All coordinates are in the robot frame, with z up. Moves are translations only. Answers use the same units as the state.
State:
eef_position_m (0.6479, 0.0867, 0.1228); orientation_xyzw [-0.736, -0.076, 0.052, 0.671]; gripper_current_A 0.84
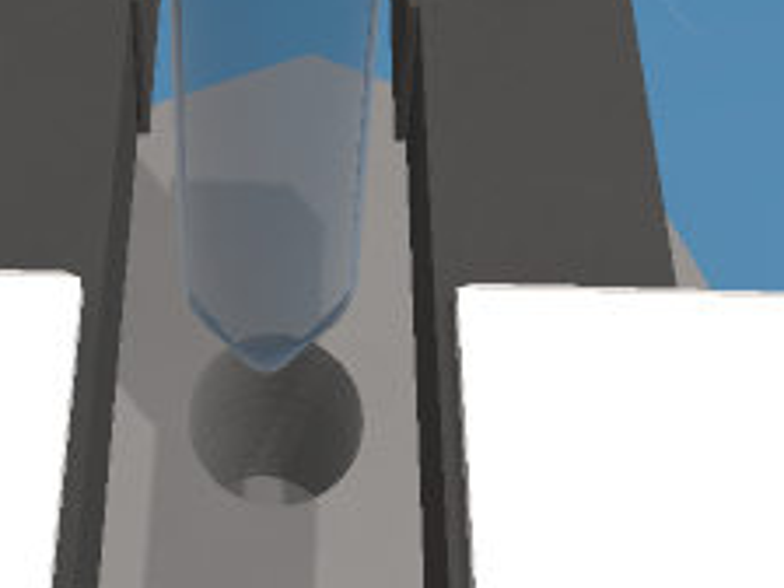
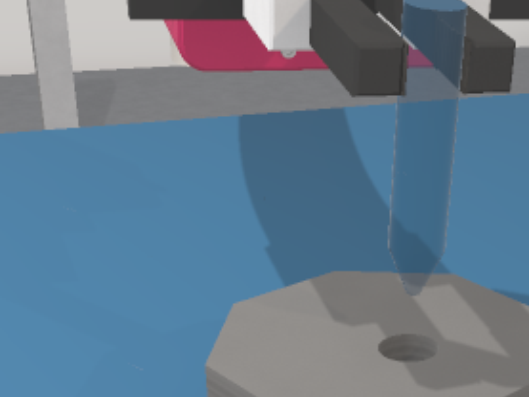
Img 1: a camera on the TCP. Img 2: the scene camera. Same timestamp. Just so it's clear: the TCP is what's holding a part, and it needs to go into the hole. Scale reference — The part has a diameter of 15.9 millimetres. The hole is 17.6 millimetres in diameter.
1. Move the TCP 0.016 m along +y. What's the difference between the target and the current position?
(0.0000, 0.0160, 0.0000)
